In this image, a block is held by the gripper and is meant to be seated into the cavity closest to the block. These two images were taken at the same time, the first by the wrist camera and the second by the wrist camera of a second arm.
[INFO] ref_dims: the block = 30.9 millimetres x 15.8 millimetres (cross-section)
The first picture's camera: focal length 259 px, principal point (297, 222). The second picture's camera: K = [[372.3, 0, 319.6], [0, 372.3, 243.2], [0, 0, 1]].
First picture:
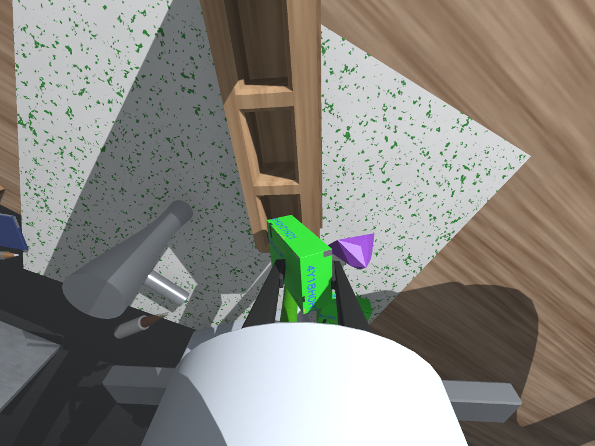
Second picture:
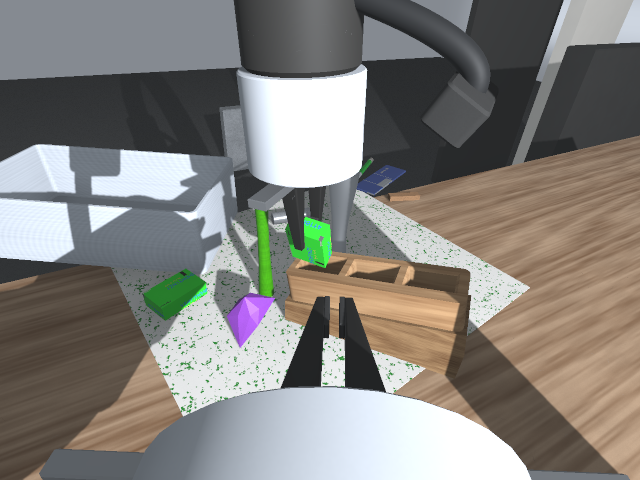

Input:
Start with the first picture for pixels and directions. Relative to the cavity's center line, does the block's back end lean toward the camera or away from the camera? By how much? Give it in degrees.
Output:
toward, 20°

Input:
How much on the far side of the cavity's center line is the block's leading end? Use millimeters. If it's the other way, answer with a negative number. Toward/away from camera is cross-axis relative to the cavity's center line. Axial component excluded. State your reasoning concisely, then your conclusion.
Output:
The first picture: tip at (281, 240), cavity at (281, 222)
The second picture: tip at (312, 254), cavity at (321, 262)
Let g be the gap along the axis, d the offset away from the first picture's camera, and s the offset to the right in the first picture
s ≈ 1.5 mm
In the first picture it looks 10.8 mm out along the axis: 0.63 g + 0.78 d - 0.01 s = 10.8
In the second picture it looks -7.1 mm across the axis (right is positive): -0.78 d - 0.63 s = -7.1
Solving: g = 7.4 mm, d = 7.9 mm
Final answer: 7.9

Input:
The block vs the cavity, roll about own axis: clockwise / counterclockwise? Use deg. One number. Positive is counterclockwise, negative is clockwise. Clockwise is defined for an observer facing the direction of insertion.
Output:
-3

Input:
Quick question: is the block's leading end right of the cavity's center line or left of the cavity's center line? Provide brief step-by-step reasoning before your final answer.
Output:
Tip at (281, 240), cavity at (281, 222)
Gap along the axis ≈ 7.4 mm
Pushed straight in, it lands at (282, 232)
Its miss has a component of 2.3 px right
Scale that way ≈ 1.59 px/mm
Offset = 2.3 / 1.59 = 1.4 mm
Final answer: right

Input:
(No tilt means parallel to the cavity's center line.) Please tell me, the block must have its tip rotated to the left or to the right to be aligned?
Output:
To the right.

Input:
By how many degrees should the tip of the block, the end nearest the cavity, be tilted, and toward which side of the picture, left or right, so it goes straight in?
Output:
23° to the right

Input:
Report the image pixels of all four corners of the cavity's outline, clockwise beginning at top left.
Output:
(259, 198), (296, 197), (300, 244), (268, 245)

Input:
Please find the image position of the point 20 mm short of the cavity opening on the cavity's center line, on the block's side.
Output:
(278, 245)

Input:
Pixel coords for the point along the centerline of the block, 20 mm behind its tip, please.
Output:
(293, 255)

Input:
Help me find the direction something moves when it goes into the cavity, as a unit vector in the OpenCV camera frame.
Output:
[0.04, -0.62, 0.78]

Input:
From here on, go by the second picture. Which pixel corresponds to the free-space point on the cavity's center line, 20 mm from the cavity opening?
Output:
(319, 243)

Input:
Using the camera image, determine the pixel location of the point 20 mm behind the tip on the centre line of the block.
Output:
(310, 244)

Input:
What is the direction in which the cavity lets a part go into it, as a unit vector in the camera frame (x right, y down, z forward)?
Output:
[0.11, 0.85, 0.52]

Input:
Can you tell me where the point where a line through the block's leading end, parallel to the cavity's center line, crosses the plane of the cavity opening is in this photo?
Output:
(313, 261)
